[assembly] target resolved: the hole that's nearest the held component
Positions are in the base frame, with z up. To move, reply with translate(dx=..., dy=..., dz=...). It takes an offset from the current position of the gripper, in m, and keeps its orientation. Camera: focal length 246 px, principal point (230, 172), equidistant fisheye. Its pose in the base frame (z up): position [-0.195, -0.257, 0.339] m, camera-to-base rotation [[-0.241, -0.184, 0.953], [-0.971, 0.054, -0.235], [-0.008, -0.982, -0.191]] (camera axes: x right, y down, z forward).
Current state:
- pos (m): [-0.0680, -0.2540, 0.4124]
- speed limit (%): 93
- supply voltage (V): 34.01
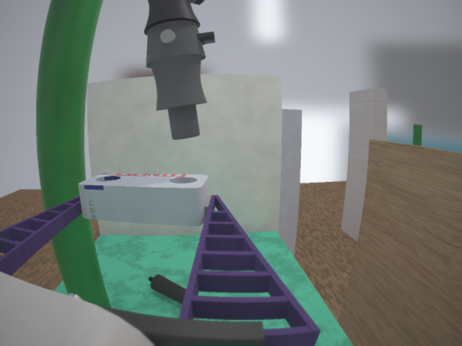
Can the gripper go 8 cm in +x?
translate(dx=0.0800, dy=0.0000, dz=0.0000)
